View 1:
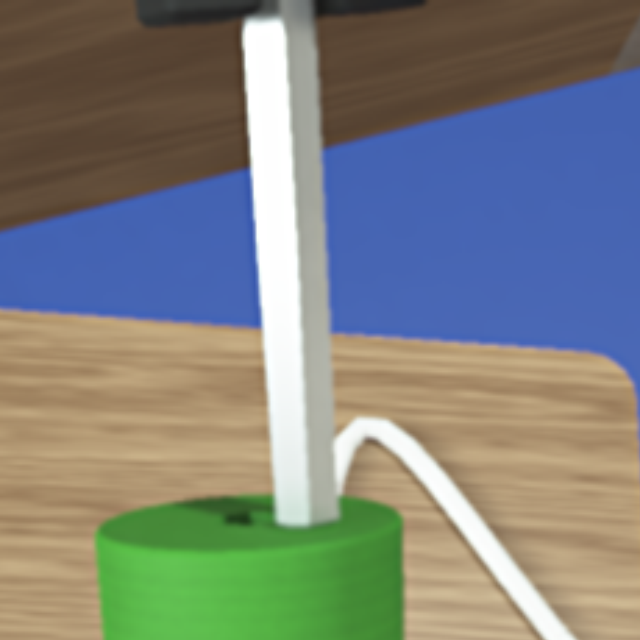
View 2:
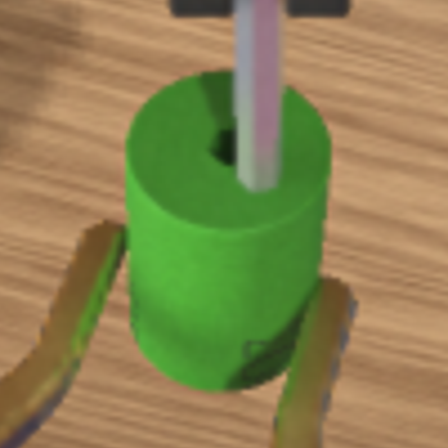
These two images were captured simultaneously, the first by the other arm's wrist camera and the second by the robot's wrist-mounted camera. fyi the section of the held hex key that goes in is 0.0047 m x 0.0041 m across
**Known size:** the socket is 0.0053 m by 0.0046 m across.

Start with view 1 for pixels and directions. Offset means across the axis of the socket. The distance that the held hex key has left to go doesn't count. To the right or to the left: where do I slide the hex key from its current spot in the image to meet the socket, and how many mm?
To the left, 4 mm
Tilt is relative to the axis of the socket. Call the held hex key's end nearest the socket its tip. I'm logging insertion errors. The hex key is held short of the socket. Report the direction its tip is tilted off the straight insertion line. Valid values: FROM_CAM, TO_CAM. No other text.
FROM_CAM
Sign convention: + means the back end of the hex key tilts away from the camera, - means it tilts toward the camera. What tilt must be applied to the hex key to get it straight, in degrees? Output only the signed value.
+3
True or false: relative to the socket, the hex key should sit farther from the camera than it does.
True
